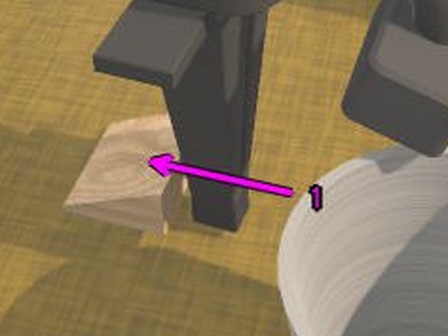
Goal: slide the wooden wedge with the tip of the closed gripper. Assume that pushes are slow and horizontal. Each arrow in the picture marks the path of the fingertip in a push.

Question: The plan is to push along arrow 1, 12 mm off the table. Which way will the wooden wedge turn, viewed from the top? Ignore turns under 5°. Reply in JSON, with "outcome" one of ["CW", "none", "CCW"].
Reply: {"outcome": "none"}
